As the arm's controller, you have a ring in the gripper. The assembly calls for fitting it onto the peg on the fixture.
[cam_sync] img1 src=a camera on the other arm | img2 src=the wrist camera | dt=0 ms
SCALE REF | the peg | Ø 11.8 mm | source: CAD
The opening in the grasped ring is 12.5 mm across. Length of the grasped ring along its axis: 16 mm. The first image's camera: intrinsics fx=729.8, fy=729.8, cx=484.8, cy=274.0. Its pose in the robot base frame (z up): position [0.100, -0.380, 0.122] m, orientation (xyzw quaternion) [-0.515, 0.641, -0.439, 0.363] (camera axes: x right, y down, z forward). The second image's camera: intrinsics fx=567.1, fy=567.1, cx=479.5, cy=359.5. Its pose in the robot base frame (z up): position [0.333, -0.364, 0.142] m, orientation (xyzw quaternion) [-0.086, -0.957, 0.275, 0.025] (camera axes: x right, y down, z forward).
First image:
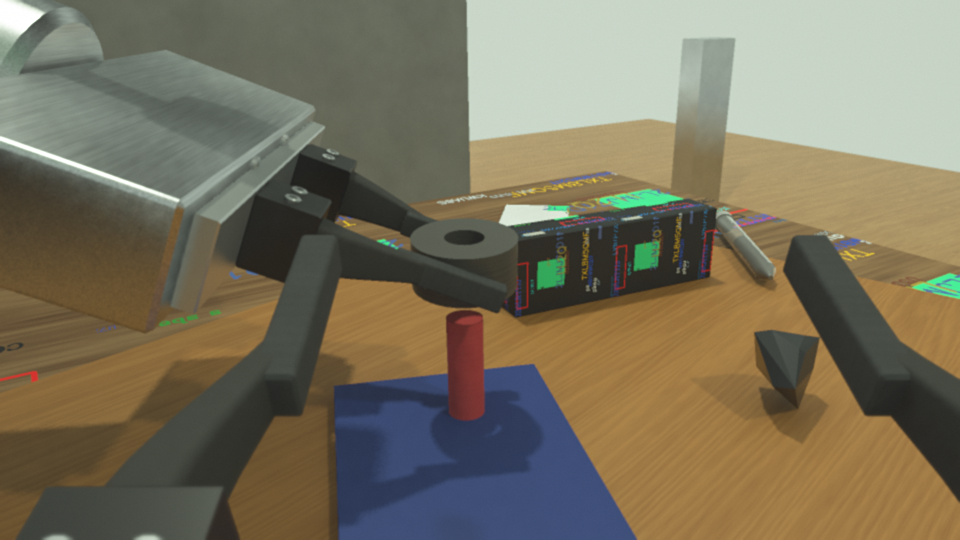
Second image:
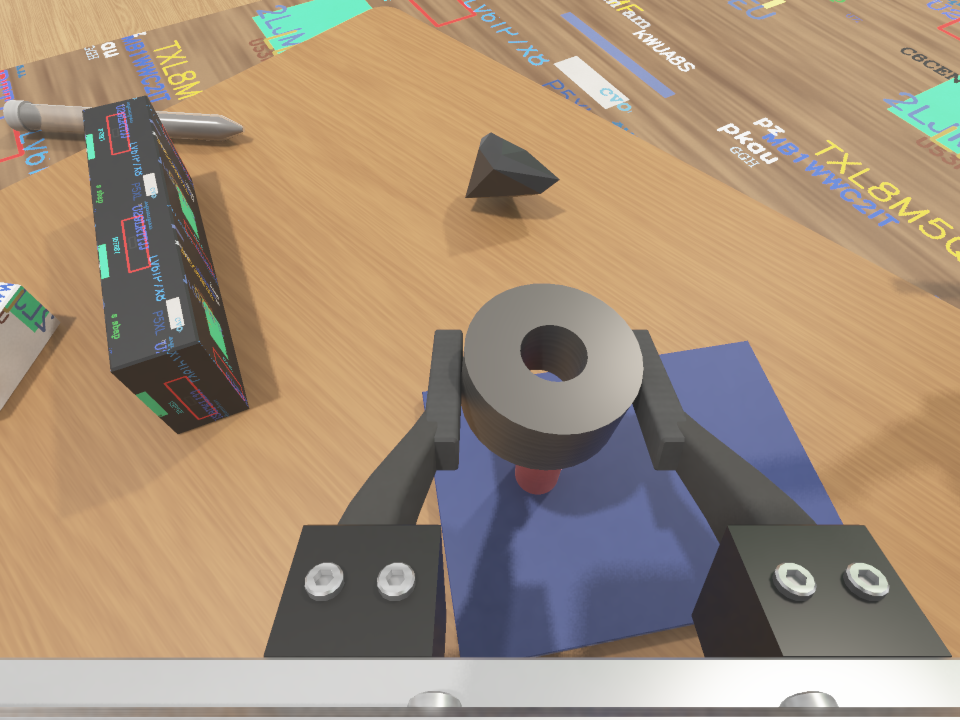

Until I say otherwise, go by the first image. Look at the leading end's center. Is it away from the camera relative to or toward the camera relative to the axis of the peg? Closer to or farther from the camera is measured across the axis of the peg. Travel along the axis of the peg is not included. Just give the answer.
Away
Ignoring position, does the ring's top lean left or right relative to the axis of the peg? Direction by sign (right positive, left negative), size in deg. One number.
1
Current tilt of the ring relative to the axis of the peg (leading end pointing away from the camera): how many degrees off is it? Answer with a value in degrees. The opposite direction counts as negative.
4
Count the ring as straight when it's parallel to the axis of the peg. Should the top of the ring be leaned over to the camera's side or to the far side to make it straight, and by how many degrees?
To the far side, 4 degrees.
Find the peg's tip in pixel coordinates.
(464, 317)
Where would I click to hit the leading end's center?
(464, 284)
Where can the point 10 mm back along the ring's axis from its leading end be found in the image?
(464, 255)
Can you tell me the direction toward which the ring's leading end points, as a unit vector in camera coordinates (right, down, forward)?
[-0.01, 0.91, 0.42]
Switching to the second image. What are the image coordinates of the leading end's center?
(539, 395)
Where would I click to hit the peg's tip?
(549, 417)
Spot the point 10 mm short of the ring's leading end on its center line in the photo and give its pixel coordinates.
(548, 369)
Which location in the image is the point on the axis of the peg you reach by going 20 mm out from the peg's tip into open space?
(560, 371)
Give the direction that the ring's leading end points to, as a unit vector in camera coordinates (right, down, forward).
[-0.08, 0.54, 0.84]
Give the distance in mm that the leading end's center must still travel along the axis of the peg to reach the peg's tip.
9.8 mm
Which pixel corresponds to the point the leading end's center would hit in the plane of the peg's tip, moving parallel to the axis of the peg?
(535, 416)
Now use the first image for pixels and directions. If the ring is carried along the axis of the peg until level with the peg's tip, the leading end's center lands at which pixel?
(465, 313)
